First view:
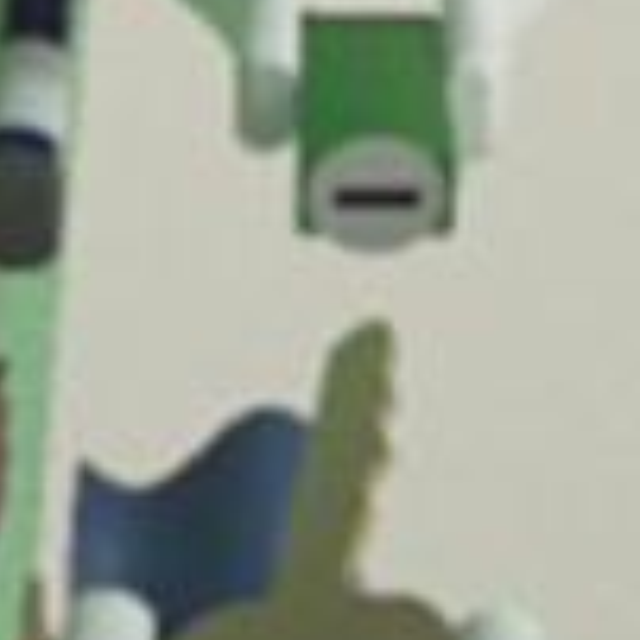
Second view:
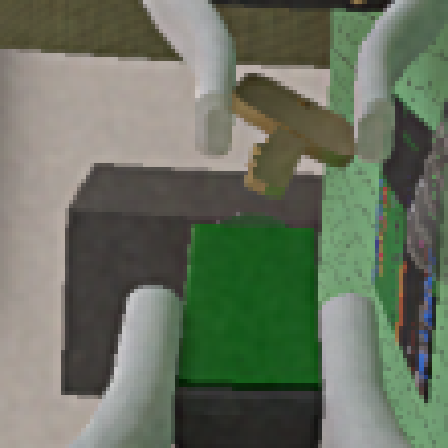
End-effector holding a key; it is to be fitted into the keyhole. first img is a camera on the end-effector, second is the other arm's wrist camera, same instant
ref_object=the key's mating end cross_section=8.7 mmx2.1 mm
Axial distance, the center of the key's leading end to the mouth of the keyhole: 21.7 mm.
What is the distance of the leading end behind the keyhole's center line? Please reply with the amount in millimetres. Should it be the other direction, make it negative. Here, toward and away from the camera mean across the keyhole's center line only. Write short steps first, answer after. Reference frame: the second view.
The second view: leading end at (257, 186), keyhole at (252, 253)
The first view: leading end at (378, 326), keyhole at (376, 197)
Let g be the gap along the axis, d the offset away from the second view's camera, and s the offset to the right in the second view
s ≈ 0.5 mm
In the second view it looks 11.2 mm out along the axis: 0.6 g - 0.8 d = 11.2
In the first view it looks 12.7 mm out along the axis: 0.5 g + 0.86 d - 0.11 s = 12.7
Solving: g = 21.7 mm, d = 2.2 mm
Final answer: +2.2
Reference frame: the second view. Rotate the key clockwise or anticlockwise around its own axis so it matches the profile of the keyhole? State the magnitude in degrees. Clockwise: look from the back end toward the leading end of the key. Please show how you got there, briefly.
Across its leading end, its midline runs from (250, 182) to (264, 190)
Matched to the keyhole, that would run from (249, 185) to (265, 187)
So it's rolled about 25° anticlockwise
Final answer: Clockwise, 25°
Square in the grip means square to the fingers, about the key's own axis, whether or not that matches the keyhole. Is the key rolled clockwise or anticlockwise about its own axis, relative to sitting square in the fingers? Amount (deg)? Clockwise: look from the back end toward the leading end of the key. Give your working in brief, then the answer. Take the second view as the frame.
Across its leading end, its midline runs from (250, 182) to (264, 190)
Square in the fingers, that would run from (249, 185) to (265, 187)
So it's rolled about 26° anticlockwise
Final answer: Anticlockwise, 26°
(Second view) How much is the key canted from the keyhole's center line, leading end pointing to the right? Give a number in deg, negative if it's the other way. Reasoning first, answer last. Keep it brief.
Leading end at (257, 186)
50 mm back along its center line: (298, 115)
If it were straight, that would be at (260, 50)
The difference has a component of 39.6 px to the right
At about 4.99 px/mm, that's 39.6 / 4.99 = 7.9 mm
Its back end leans asin(7.9 / 50) = 9° that way, so its leading end points to the left
Final answer: -9
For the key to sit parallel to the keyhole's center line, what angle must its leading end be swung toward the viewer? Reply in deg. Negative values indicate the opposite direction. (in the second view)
-16
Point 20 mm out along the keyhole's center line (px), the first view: (383, 299)
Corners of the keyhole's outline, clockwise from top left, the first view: (333, 185), (421, 187), (419, 209), (332, 207)
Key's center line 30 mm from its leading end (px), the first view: (326, 580)
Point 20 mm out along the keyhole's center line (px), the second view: (254, 180)
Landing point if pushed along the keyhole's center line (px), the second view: (255, 265)
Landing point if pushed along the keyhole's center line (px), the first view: (371, 214)
